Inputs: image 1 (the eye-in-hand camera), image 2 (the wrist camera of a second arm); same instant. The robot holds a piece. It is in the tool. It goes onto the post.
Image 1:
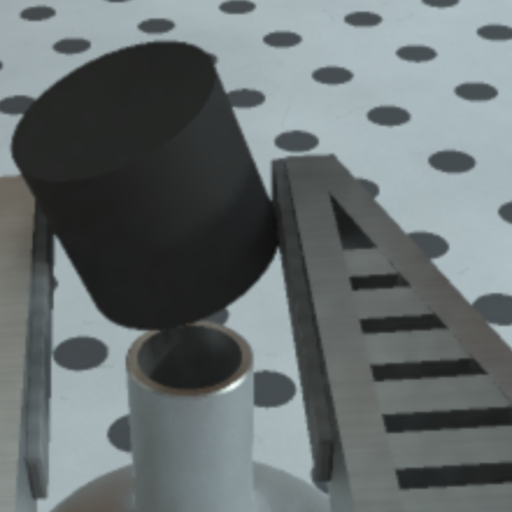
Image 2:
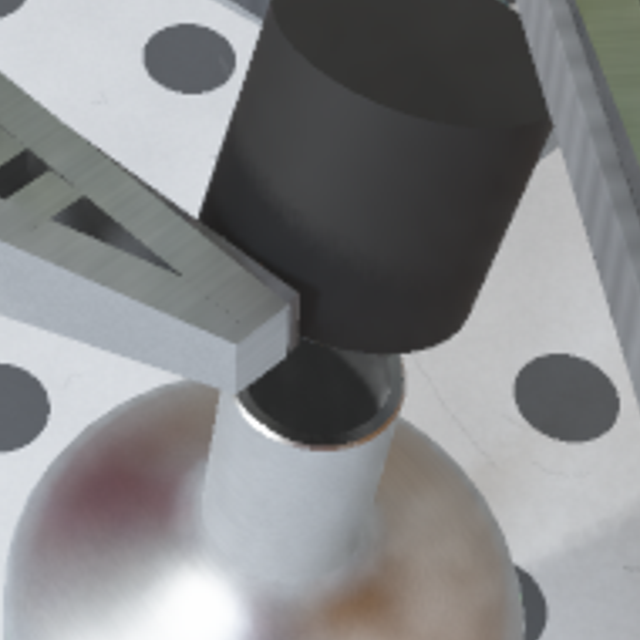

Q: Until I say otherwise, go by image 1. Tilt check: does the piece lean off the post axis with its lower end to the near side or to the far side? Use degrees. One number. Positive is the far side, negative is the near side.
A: 5

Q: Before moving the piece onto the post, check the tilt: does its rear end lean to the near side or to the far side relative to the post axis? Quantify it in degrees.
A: Near side, 5°

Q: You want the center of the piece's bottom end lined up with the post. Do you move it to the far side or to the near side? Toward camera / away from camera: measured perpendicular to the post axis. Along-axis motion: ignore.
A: Far side

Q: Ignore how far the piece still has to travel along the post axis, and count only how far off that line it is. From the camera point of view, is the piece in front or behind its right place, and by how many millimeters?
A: In front, 0.7 mm
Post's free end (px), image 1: (189, 356)
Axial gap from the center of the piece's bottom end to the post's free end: 10.7 mm
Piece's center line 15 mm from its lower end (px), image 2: (415, 51)
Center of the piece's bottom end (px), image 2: (332, 263)
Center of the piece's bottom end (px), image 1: (185, 260)
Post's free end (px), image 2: (316, 371)
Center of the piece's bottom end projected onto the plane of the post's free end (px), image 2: (309, 363)
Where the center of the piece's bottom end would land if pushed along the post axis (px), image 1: (188, 361)

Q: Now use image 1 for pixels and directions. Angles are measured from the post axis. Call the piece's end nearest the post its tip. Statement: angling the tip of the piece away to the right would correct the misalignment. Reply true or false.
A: false

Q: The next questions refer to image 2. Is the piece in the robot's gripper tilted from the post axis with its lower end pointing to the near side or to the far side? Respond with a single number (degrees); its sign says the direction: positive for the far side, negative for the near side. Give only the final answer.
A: -19
